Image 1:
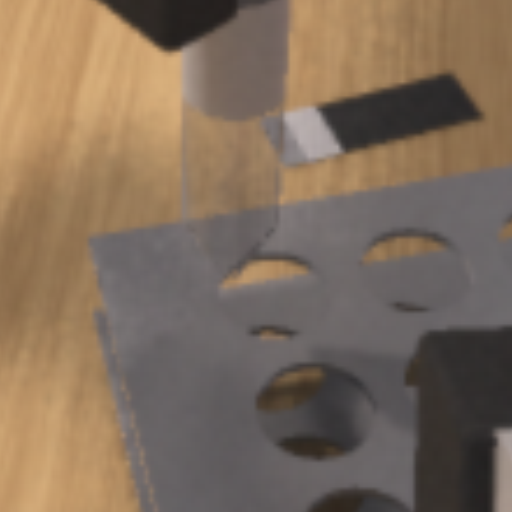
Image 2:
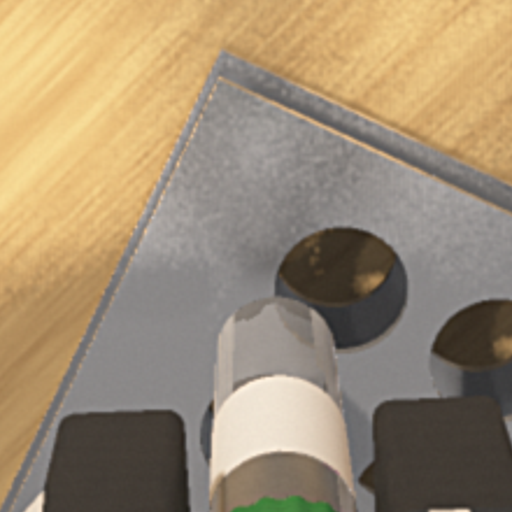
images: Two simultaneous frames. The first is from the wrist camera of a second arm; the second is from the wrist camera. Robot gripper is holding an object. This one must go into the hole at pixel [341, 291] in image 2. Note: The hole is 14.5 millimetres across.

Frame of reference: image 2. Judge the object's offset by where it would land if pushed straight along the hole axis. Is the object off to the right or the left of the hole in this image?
The left
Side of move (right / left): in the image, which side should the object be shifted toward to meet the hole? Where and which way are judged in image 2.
Right
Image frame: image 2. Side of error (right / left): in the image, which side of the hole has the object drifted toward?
Left
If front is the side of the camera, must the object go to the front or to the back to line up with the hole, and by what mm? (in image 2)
To the back, 1.2 mm.
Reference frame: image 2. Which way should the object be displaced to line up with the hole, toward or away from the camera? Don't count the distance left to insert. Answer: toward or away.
away
